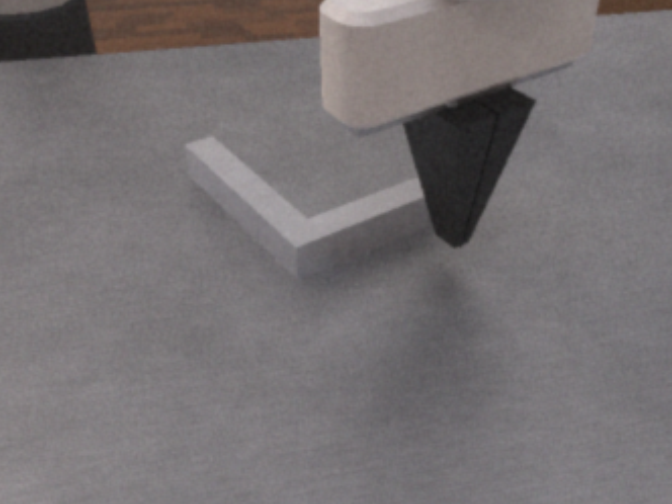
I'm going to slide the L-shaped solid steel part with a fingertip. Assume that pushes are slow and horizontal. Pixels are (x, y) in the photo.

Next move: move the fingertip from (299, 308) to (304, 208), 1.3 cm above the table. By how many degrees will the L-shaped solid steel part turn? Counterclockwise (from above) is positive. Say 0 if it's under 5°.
0
